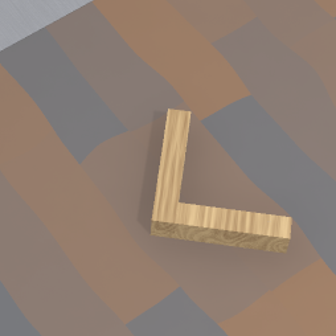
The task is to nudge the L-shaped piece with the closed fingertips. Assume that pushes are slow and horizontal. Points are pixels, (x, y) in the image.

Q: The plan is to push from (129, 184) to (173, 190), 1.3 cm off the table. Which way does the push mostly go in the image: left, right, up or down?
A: right

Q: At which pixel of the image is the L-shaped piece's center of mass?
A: (198, 197)

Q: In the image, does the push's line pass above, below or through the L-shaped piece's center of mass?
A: Through it

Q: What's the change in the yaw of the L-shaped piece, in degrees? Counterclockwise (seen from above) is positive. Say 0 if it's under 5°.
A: 0
